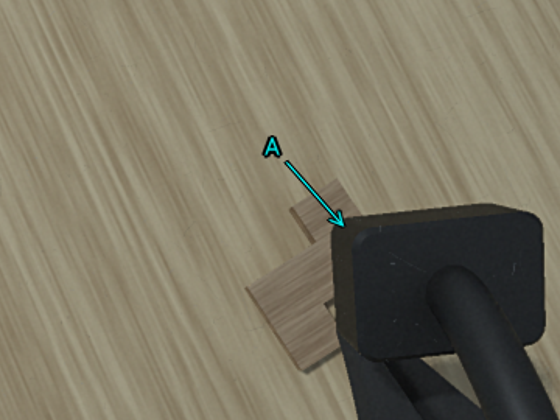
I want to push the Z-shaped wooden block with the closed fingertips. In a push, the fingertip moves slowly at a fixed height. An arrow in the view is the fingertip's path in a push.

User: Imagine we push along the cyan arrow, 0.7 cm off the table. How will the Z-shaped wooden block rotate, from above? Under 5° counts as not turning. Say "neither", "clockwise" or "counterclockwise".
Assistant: clockwise
